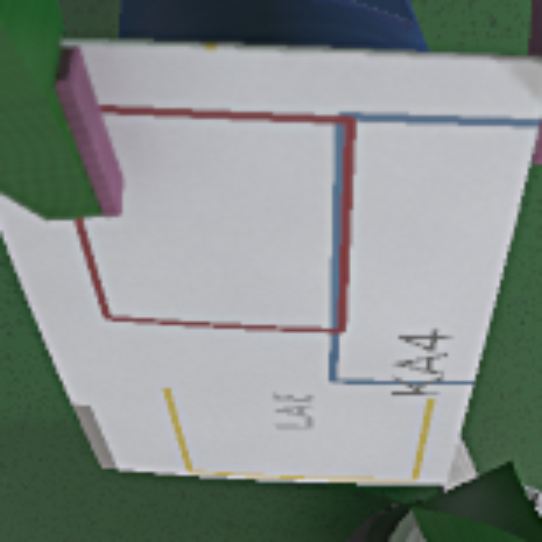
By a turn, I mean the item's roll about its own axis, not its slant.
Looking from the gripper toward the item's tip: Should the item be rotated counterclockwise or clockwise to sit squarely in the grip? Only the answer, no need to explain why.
counterclockwise

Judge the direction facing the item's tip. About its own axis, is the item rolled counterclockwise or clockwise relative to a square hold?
counterclockwise

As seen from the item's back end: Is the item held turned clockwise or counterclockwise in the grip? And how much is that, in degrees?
clockwise, 7°
